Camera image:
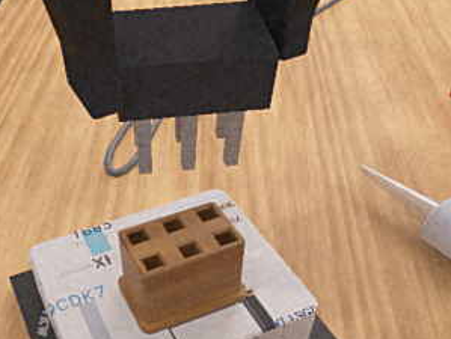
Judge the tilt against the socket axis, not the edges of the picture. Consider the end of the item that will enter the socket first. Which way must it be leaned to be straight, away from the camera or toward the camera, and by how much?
Toward the camera, 6°
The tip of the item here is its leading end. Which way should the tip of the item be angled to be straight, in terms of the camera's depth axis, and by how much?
Toward the camera, 6°
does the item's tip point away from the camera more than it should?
yes
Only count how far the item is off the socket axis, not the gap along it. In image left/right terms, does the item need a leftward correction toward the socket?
Yes
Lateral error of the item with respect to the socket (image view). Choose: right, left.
Right
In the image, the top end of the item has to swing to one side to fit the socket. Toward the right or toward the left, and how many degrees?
Toward the left, 2°
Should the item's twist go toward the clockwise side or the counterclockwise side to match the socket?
counterclockwise
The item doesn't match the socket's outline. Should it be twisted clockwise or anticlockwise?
anticlockwise
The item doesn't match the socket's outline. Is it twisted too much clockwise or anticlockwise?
clockwise
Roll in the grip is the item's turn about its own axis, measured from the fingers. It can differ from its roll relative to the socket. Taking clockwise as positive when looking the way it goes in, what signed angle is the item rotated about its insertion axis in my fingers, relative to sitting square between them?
18°
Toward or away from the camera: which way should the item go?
Toward the camera
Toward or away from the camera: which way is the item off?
Away from the camera
